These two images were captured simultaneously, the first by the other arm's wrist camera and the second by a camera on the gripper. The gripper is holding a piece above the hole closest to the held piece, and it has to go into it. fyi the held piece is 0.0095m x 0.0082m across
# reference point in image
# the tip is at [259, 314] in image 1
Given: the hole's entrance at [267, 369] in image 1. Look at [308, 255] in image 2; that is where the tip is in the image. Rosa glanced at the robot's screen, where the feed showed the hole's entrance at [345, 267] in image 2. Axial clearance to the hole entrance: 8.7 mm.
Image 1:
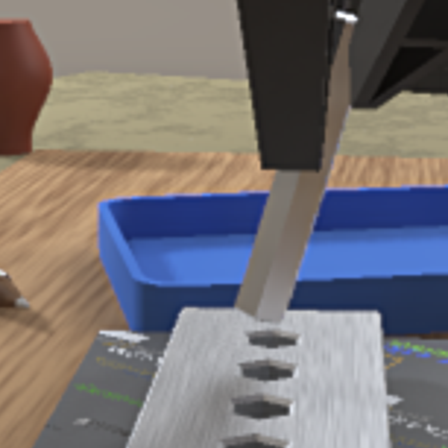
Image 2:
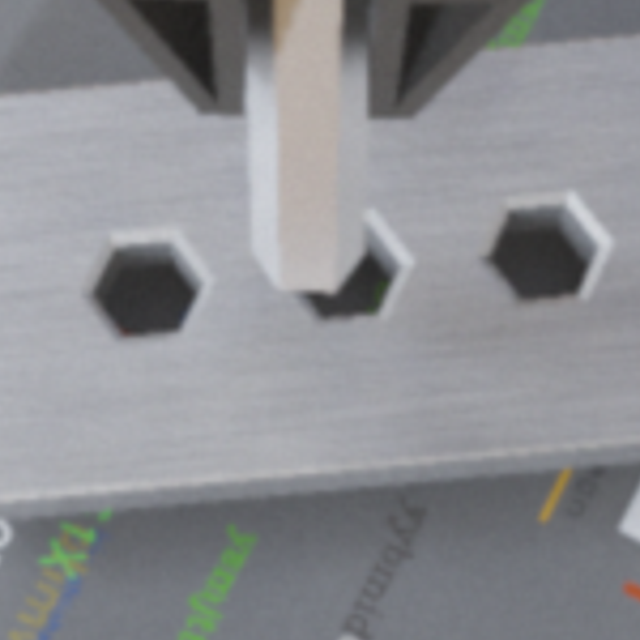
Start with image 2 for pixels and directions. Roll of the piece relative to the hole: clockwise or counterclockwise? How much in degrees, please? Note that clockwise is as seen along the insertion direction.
Clockwise, 7.1°

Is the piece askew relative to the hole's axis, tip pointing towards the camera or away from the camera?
Towards

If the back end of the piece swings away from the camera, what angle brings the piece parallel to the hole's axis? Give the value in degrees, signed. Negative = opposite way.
-16.4

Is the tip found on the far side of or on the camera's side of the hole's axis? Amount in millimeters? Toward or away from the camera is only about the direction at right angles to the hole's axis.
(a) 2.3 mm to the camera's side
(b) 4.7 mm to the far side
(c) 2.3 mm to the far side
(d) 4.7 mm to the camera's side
a

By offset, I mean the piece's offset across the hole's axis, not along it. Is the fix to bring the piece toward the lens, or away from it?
Away from the lens, 2.3 mm.
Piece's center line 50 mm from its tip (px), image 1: [346, 30]
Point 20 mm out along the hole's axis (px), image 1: [268, 254]
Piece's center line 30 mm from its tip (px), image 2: [308, 18]
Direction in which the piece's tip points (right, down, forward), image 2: [0.05, 0.53, 0.85]
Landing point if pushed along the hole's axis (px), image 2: [307, 289]
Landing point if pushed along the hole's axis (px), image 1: [258, 362]

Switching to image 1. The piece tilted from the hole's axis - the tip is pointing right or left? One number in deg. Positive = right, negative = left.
-16.3

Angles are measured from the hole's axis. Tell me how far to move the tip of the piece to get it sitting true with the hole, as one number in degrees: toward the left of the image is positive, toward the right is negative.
-16.3°
